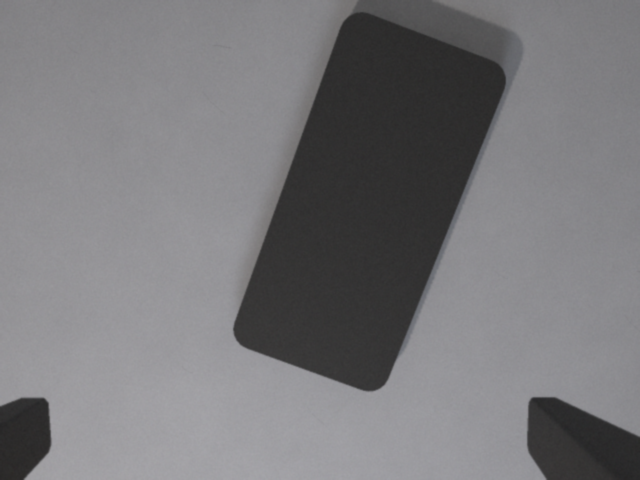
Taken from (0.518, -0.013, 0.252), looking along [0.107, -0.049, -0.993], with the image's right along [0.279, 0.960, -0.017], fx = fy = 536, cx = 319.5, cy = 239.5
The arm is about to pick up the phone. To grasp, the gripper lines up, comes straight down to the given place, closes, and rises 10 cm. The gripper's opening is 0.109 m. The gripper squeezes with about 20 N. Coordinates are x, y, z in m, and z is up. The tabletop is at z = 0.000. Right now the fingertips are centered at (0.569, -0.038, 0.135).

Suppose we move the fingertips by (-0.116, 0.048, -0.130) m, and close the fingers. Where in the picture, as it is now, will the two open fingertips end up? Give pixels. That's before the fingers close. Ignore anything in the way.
(215, 21) and (462, 18)

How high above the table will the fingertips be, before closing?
0.005 m

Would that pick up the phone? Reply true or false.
false
